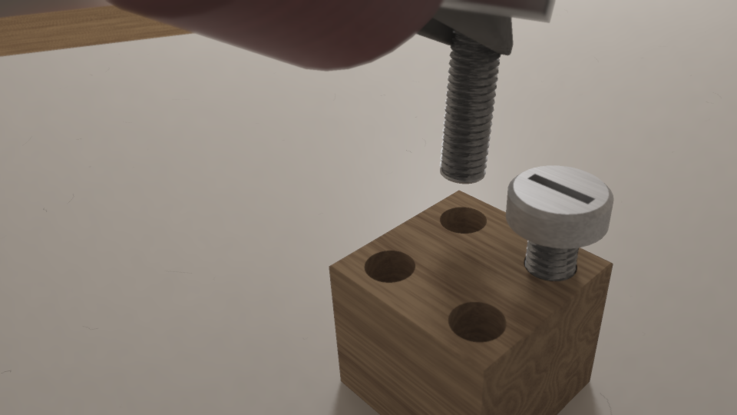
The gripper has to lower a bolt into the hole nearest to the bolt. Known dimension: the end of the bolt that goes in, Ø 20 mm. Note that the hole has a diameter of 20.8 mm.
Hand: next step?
Swing the bolt's back end 4° left and 2° to the near side, pivoting on its tip. Move the bolt 1.2 mm right and 0.9 mm to the near side. Then guide it straight in.
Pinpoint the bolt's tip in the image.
x=462, y=173
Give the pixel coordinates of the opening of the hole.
x=463, y=219
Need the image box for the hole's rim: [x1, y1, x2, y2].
[439, 207, 486, 233]
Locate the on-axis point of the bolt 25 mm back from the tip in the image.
x=468, y=119
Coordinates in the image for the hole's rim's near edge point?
x=462, y=233
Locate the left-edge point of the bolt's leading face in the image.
x=440, y=171
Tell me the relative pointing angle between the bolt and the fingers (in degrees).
64°
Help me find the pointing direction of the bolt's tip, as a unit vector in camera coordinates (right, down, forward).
[-0.02, 0.86, 0.51]
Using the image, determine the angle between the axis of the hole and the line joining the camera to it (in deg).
55°
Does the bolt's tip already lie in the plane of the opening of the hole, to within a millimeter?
no
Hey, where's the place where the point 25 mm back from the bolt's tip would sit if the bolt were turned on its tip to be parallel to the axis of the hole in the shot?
x=464, y=120
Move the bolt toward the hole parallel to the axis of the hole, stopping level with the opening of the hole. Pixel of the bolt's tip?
x=460, y=218
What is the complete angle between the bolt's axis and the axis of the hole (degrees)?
4°
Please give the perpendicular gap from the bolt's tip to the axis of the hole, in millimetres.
1.5 mm
